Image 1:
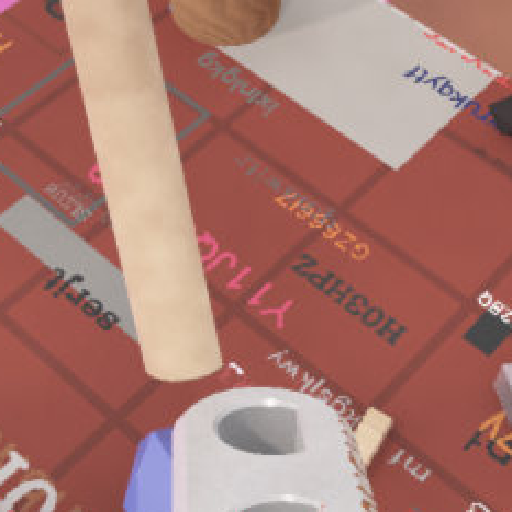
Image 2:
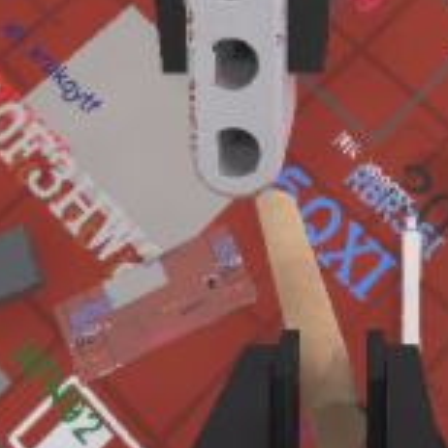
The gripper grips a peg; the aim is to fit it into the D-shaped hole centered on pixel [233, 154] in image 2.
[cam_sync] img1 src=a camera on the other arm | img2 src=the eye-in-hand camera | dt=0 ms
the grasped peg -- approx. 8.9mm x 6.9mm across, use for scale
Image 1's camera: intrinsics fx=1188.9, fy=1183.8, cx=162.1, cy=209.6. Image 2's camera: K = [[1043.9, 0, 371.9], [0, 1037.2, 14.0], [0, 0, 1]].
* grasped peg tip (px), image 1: (189, 361)
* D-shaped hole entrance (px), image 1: (269, 426)
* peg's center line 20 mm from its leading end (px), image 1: (148, 174)
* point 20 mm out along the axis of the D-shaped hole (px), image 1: (274, 220)
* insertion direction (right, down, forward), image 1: [0.01, 0.95, 0.32]
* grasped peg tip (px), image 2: (273, 211)
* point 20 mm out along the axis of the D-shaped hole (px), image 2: (218, 195)
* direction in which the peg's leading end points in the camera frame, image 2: [-0.20, -0.21, 0.96]
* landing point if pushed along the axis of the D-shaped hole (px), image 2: (274, 208)
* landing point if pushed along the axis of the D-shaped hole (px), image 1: (189, 374)
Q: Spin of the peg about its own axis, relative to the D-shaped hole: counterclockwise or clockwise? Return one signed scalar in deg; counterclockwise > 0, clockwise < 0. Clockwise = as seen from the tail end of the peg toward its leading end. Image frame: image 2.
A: 14
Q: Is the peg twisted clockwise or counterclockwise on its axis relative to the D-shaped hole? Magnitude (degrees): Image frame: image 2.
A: 14° counterclockwise
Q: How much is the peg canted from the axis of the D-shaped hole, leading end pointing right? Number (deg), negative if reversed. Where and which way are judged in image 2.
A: -11
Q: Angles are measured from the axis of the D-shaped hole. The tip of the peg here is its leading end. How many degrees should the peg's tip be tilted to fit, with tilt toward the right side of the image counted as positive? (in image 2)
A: 11°
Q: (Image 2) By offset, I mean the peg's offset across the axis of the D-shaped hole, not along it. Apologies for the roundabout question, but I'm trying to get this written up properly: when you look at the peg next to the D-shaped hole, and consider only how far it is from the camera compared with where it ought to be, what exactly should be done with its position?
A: Move it closer to the camera
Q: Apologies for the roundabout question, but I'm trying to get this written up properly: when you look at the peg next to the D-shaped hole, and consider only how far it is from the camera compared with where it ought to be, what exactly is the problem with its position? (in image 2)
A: It's too far from the camera
